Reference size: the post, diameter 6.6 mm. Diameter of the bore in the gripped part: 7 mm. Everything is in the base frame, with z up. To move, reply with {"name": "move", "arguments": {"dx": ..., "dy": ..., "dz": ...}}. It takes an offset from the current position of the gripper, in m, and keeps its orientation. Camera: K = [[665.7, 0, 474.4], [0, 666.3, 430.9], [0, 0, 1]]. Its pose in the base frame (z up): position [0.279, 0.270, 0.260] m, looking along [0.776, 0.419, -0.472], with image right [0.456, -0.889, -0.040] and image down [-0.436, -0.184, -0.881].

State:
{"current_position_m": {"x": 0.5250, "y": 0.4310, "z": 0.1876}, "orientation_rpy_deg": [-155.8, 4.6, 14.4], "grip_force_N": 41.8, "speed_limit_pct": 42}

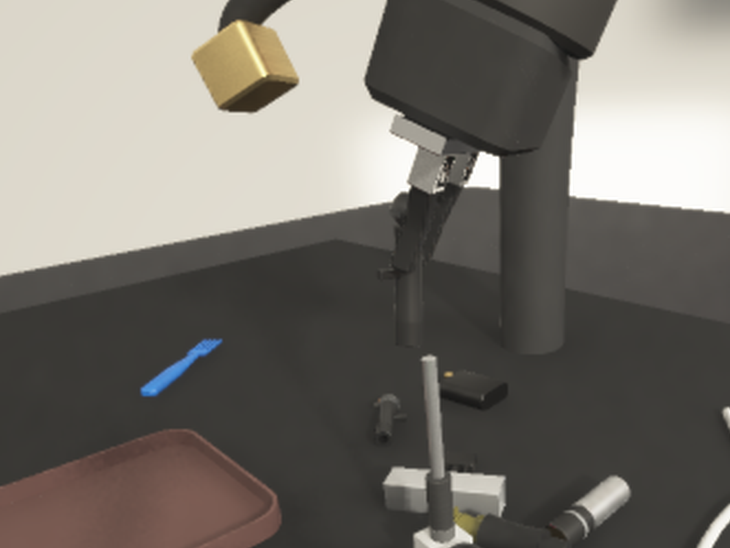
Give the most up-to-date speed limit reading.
42%
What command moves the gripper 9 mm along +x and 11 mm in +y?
{"name": "move", "arguments": {"dx": 0.0090, "dy": 0.0110, "dz": 0.0000}}
